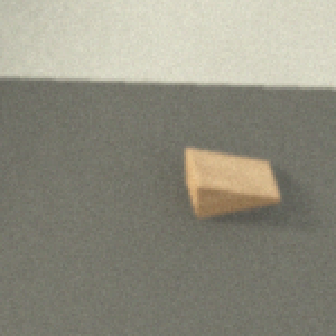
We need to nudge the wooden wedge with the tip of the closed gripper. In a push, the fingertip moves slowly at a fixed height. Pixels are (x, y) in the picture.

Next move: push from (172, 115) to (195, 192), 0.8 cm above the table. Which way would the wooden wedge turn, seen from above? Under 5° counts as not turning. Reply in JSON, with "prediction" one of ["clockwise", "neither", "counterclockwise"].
{"prediction": "counterclockwise"}
